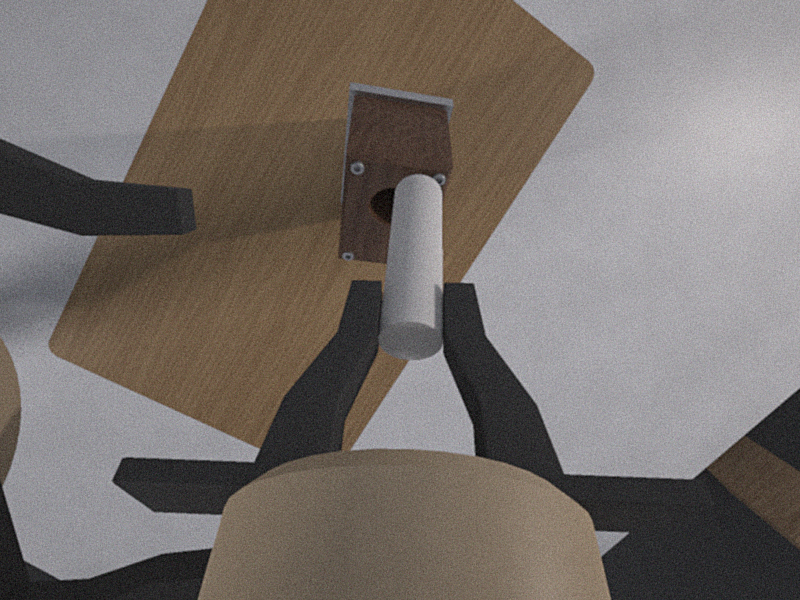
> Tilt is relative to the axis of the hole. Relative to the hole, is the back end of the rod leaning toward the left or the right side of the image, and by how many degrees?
Toward the left side, 3 degrees
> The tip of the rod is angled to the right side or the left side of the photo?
It is angled to the right side.
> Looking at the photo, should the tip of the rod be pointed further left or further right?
It should be pointed further left.
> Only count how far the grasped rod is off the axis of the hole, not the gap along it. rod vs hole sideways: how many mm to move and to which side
11.5 mm, left
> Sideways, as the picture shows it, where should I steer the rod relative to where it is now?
Further left
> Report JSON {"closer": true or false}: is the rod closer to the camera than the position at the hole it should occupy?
{"closer": true}
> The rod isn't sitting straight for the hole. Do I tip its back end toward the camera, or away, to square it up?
Away
